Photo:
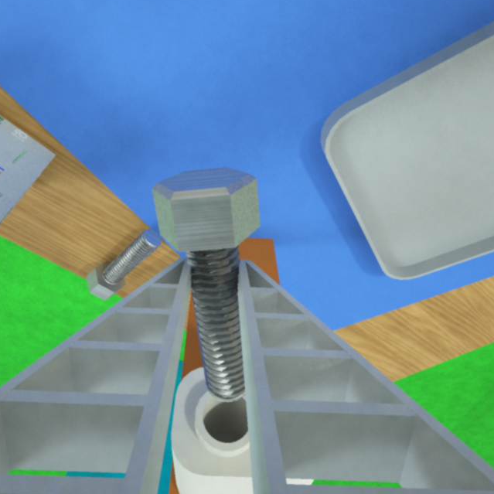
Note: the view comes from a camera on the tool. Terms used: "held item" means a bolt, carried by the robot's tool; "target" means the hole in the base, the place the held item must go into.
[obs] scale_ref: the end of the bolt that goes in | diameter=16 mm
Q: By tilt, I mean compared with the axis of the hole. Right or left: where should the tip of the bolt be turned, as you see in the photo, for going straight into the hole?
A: left
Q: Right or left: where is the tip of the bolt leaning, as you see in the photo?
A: right
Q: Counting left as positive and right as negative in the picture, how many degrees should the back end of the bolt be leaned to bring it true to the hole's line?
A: -10°
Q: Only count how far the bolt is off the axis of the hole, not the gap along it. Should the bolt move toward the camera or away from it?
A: toward
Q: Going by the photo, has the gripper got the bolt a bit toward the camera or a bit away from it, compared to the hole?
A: A bit away from the camera, 6 mm.
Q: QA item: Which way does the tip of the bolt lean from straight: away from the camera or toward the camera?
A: The tip leans 16° toward the camera.
